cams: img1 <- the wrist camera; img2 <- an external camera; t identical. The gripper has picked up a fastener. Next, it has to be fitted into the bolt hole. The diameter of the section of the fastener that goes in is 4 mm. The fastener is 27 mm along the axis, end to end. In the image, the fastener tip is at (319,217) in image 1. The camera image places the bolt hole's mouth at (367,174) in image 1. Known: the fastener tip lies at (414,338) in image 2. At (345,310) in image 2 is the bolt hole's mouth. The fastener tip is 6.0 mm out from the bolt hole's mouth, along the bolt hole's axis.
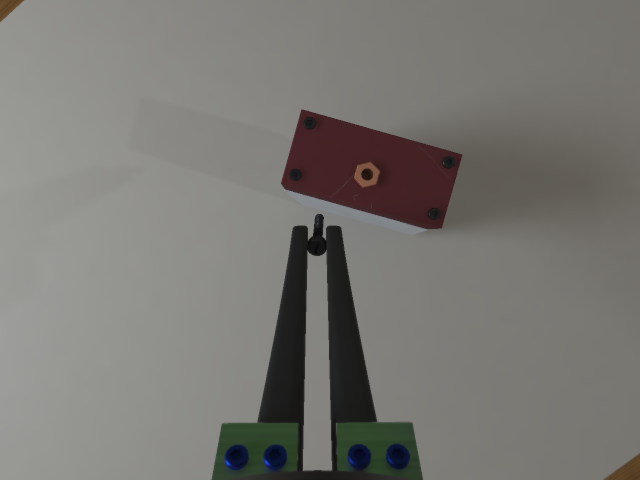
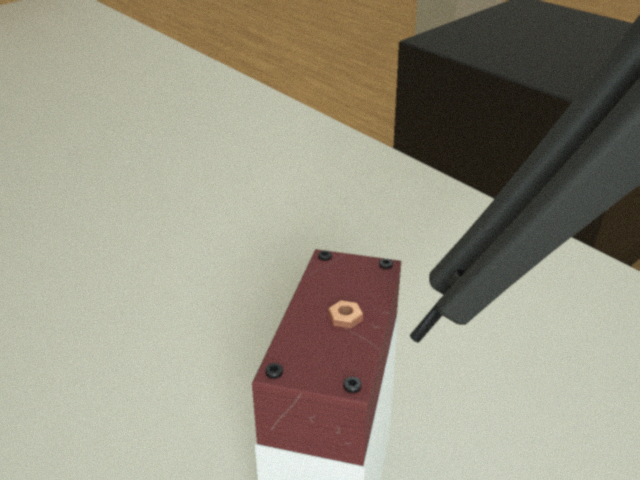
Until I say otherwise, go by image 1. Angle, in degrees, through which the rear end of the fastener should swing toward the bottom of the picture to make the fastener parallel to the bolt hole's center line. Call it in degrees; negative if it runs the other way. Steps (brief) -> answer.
Tip at (319,217)
20 mm back along its center line: (317,239)
If it were straight, that would be at (319,215)
The difference has a component of 24.0 px toward the bottom of the picture
At about 2.5 px/mm, that's 24.0 / 2.5 = 9.6 mm
Its rear end leans asin(9.6 / 20) = 29° that way, so its tip points toward the top of the picture
Answer: -29
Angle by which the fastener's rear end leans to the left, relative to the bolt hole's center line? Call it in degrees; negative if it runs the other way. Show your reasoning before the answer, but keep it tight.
Tip at (319,217)
20 mm back along its center line: (317,239)
If it were straight, that would be at (319,215)
The difference has a component of 2.1 px to the left
At about 2.5 px/mm, that's 2.1 / 2.5 = 0.8 mm
Its rear end leans asin(0.8 / 20) = 2° that way, so its tip points to the right
Answer: 2
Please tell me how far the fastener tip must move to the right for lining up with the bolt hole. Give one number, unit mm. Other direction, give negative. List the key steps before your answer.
Tip at (319,217), bolt hole at (367,174)
Gap along the axis ≈ 6.0 mm
Pushed straight in, it lands at (319,218)
Its miss has a component of 47.9 px to the left
Scale that way ≈ 2.2 px/mm
Offset = 47.9 / 2.2 = 21.8 mm
Answer: 21.8
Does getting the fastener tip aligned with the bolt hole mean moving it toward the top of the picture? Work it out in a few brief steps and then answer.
Tip at (319,217), bolt hole at (367,174)
Gap along the axis ≈ 6.0 mm
Pushed straight in, it lands at (319,218)
Its miss has a component of 43.7 px toward the bottom of the picture
Scale that way ≈ 2.21 px/mm
Offset = 43.7 / 2.21 = 19.8 mm
Answer: Yes
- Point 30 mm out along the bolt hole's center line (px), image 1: (375,164)
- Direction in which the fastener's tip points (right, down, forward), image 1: [0.04, -0.49, 0.87]
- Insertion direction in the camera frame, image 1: [-0.01, -0.01, 1.00]
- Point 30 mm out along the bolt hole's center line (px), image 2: (347,236)
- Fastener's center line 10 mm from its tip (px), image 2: (433,316)
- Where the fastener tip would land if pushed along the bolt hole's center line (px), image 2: (413,352)
